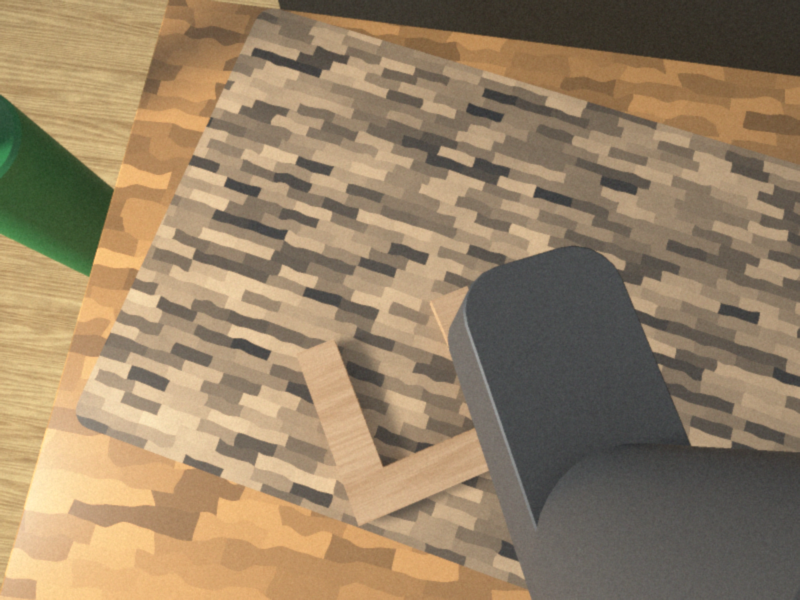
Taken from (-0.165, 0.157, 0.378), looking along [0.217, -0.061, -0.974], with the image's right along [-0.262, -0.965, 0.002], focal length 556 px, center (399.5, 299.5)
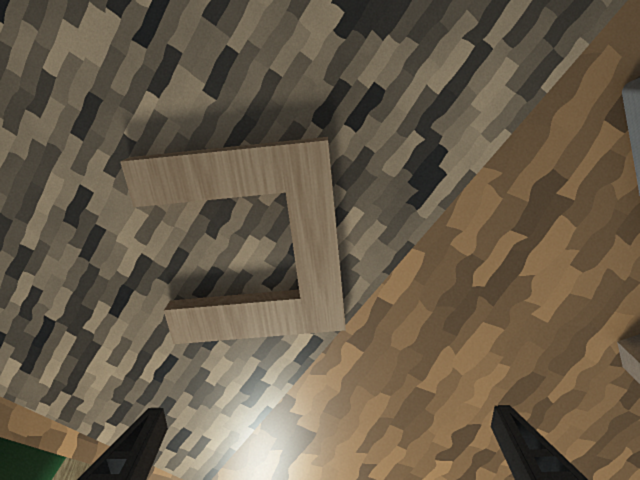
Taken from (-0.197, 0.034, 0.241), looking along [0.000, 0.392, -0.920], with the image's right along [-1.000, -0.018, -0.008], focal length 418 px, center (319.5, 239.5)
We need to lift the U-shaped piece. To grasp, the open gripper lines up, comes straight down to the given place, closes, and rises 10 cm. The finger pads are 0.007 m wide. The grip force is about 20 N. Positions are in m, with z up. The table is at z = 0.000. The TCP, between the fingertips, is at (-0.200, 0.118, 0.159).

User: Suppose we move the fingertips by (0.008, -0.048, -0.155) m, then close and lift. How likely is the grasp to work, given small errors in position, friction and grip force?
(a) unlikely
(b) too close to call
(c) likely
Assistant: a
